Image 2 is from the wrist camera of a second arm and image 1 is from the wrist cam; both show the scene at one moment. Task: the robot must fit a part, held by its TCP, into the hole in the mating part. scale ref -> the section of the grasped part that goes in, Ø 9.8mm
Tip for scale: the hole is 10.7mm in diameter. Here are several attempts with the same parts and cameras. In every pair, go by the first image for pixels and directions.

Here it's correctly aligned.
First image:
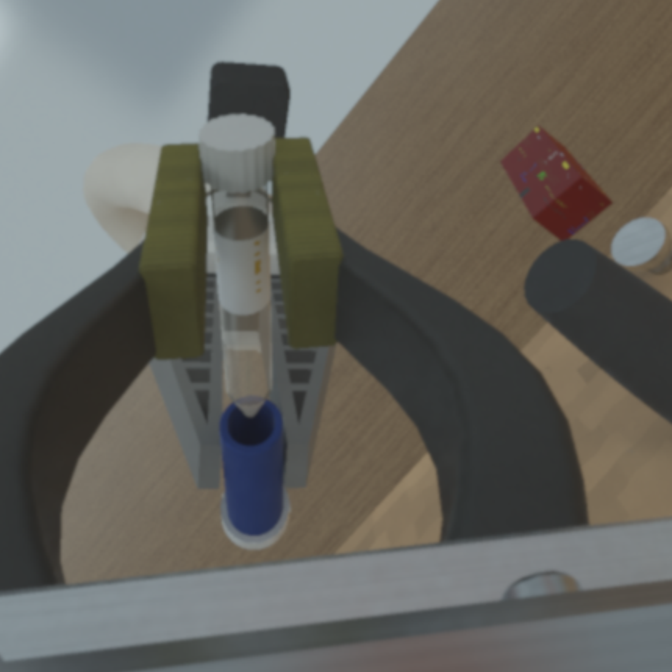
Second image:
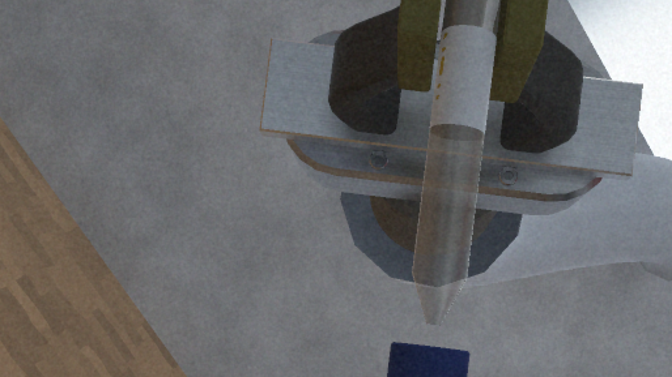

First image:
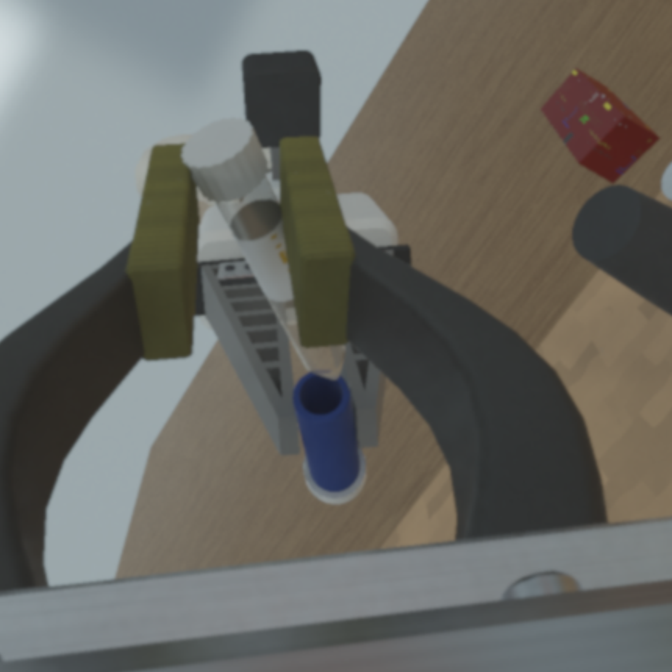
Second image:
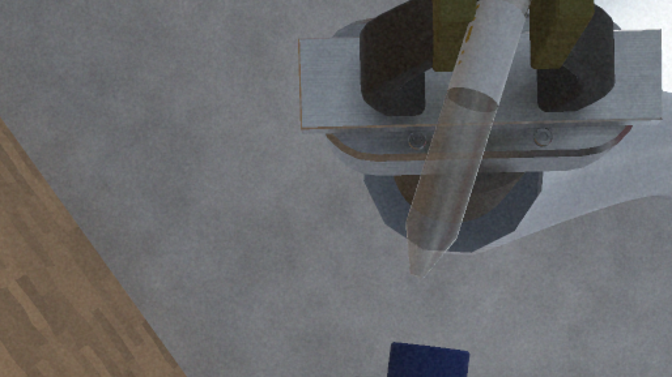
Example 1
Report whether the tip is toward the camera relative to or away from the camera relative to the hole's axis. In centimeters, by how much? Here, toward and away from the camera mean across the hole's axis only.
toward, 0.41 cm
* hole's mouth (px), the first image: [320, 394]
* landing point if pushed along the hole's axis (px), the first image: [339, 406]

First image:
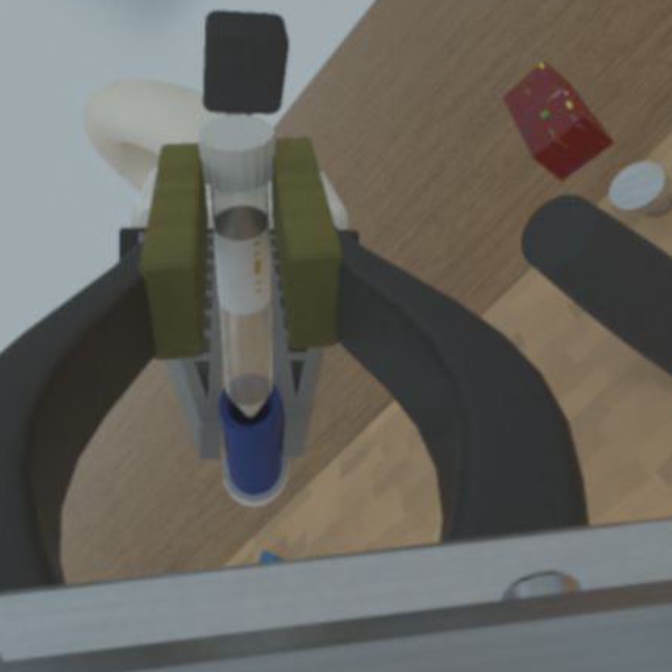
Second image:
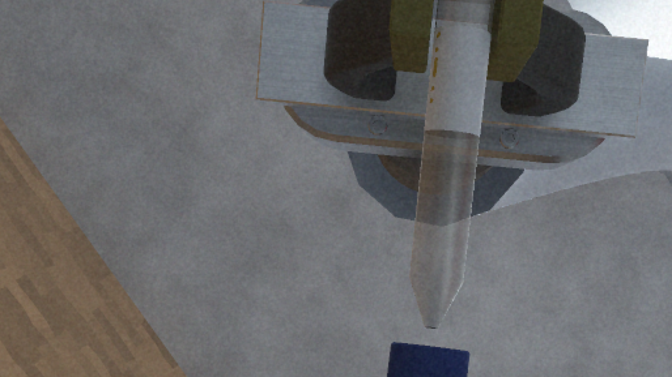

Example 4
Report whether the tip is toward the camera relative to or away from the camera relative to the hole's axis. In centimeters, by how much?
toward, 0.40 cm
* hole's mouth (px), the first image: [249, 402]
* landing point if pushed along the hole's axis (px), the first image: [251, 419]

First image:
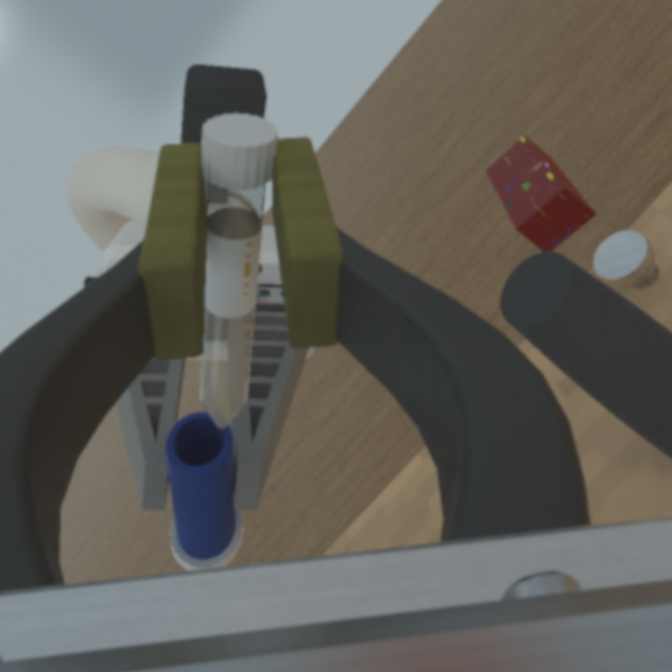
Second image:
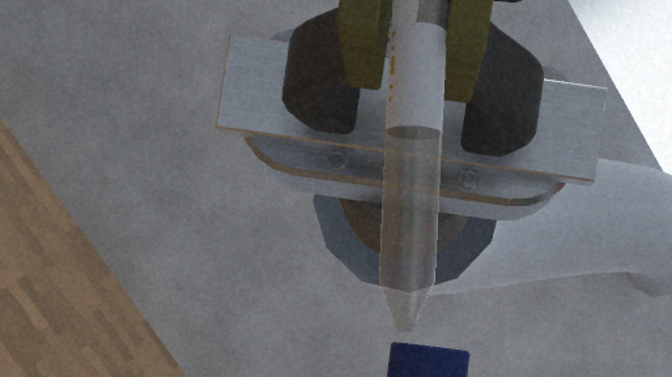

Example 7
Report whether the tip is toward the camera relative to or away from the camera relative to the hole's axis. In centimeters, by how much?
away, 0.18 cm
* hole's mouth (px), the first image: [199, 440]
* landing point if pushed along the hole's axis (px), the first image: [222, 429]

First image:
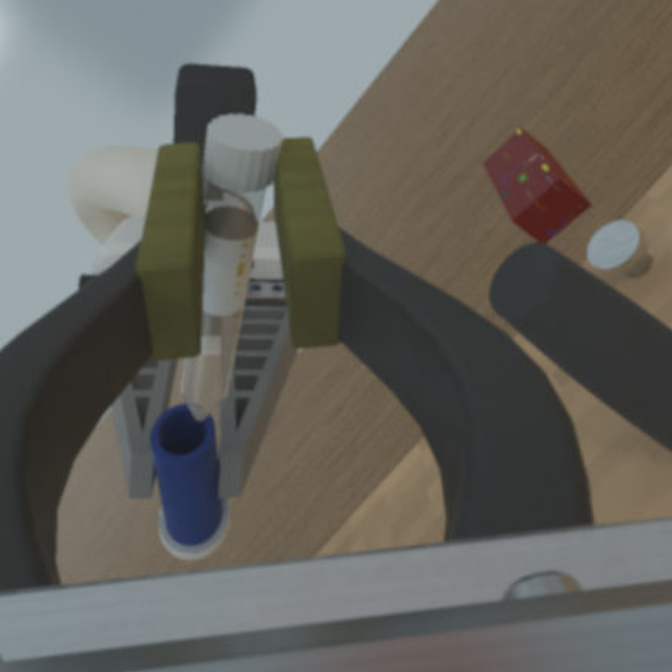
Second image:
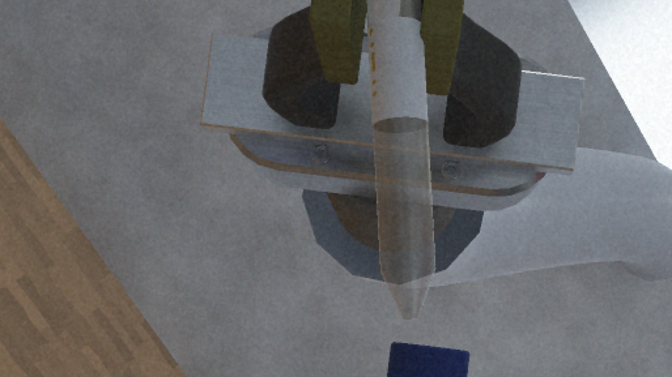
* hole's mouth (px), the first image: [182, 431]
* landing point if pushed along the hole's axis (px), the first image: [201, 428]
